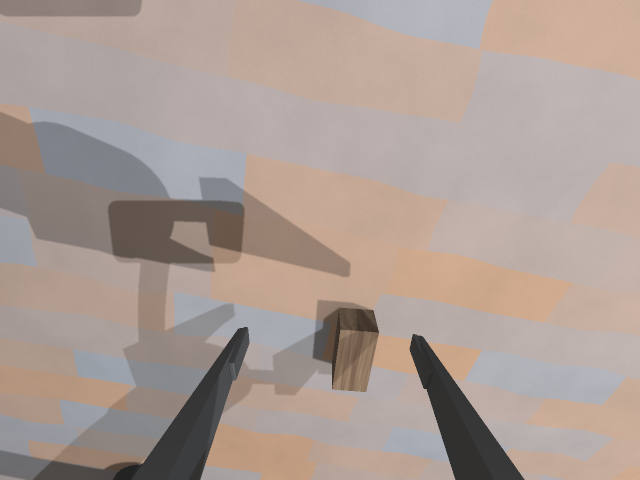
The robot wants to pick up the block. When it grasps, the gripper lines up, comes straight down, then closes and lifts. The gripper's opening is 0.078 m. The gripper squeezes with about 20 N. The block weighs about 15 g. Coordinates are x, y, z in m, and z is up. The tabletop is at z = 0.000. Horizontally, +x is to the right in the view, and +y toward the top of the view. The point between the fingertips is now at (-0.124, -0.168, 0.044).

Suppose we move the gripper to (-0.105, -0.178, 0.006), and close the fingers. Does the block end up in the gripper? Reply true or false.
false

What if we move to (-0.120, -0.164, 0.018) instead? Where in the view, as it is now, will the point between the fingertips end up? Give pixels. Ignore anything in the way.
(337, 297)

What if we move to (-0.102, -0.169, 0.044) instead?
(375, 340)
